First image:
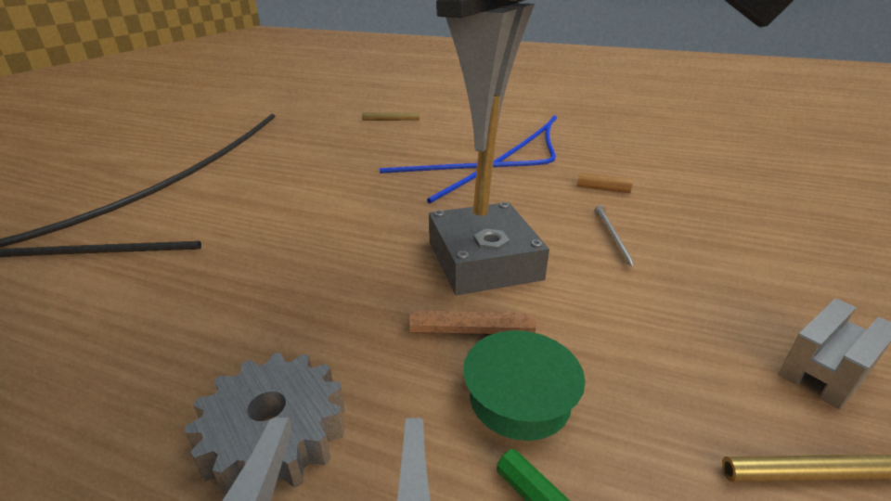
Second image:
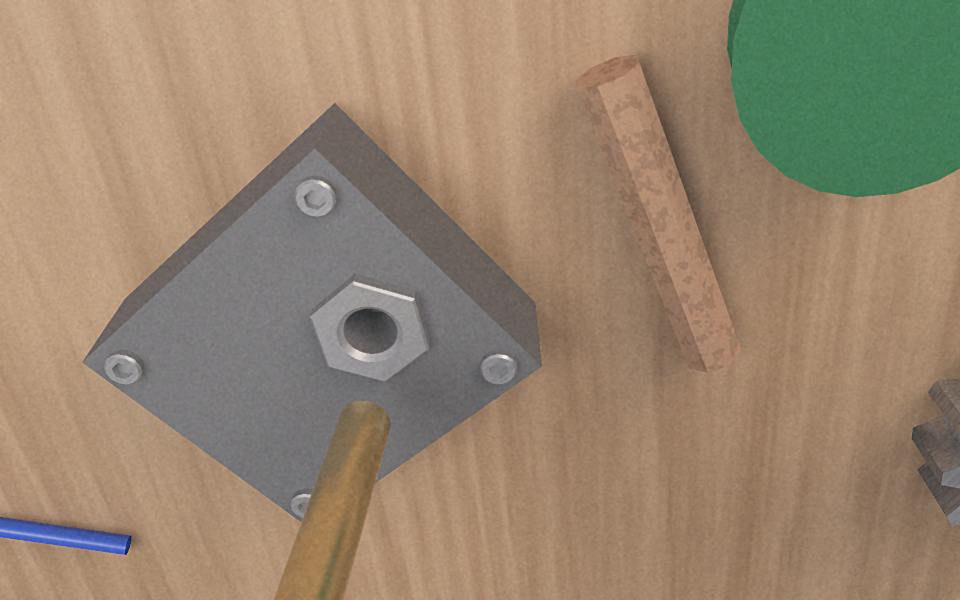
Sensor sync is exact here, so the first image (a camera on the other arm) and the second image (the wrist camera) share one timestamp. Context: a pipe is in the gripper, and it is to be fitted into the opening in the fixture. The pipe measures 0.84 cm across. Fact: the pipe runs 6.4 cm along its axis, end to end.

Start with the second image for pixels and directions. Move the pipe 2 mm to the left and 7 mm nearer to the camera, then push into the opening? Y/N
No. Tilt the pipe's rear end 4.8° to the right, pivoting on its tip. Then make that move, and slide it straight in.
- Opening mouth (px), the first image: (491, 236)
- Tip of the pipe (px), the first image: (480, 212)
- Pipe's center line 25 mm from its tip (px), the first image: (484, 170)
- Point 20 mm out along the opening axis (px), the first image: (493, 205)
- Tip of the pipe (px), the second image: (365, 422)
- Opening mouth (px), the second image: (369, 334)
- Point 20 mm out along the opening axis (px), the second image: (355, 408)
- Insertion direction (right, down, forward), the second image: [0.00, -0.52, 0.85]
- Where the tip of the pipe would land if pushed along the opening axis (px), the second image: (374, 370)
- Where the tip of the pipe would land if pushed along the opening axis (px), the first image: (479, 234)
